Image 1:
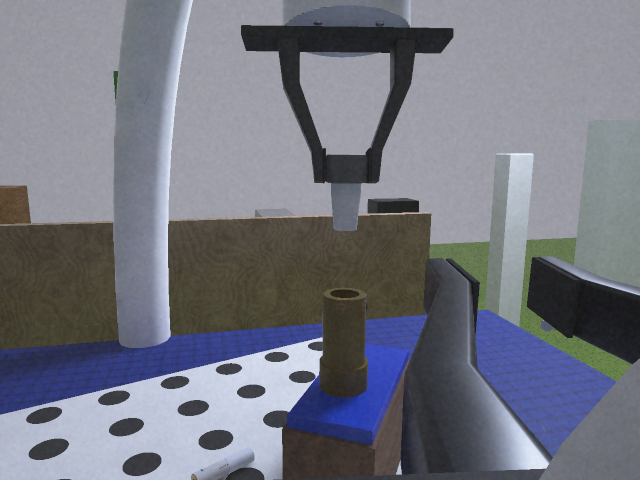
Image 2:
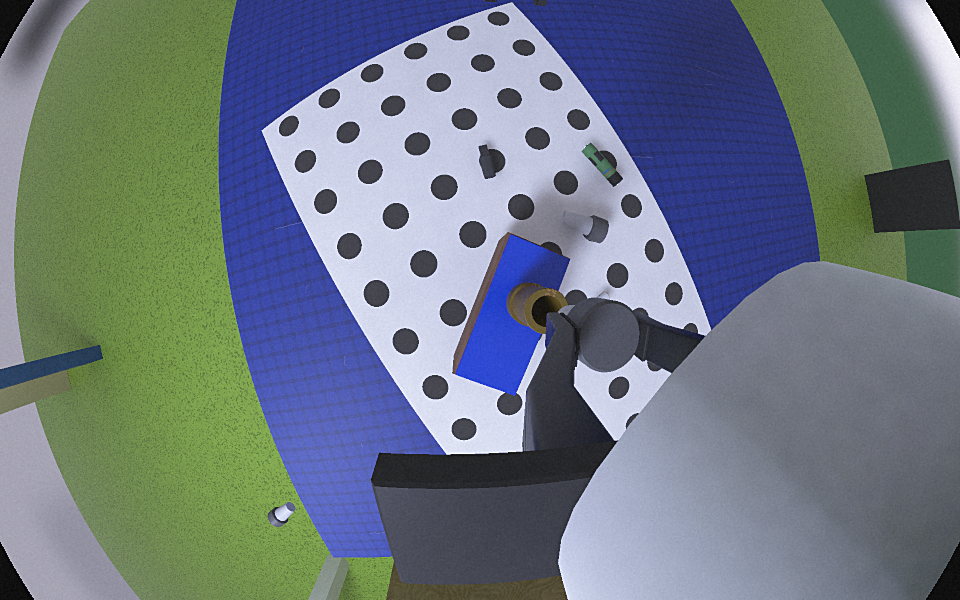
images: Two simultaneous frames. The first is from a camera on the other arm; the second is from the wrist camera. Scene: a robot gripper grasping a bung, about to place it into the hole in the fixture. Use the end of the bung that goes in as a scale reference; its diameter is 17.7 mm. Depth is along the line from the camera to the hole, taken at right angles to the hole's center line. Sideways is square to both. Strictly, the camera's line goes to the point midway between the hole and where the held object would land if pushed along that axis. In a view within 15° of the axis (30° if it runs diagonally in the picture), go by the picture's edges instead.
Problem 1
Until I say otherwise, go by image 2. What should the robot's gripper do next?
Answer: It's lined up and straight, so guide it straight in.
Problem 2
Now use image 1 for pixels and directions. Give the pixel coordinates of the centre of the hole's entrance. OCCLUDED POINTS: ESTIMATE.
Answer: (344, 293)
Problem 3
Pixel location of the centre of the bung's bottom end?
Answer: (345, 229)
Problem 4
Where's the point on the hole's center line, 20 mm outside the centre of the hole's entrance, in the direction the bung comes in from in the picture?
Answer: (345, 262)
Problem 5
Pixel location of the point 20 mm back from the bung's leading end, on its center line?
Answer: (345, 195)
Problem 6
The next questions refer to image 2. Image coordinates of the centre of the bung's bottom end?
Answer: (569, 320)
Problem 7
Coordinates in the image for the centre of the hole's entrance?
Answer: (547, 311)
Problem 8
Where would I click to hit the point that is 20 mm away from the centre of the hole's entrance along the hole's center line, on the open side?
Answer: (556, 315)
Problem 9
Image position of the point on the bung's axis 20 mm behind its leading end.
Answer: (585, 326)
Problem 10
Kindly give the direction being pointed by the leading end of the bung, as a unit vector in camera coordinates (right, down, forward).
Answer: [-0.06, -0.07, 1.00]
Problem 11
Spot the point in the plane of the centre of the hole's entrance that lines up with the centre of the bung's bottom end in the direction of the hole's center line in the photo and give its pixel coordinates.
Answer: (547, 311)
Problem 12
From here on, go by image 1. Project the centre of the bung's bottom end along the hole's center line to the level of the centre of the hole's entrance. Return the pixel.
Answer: (344, 293)
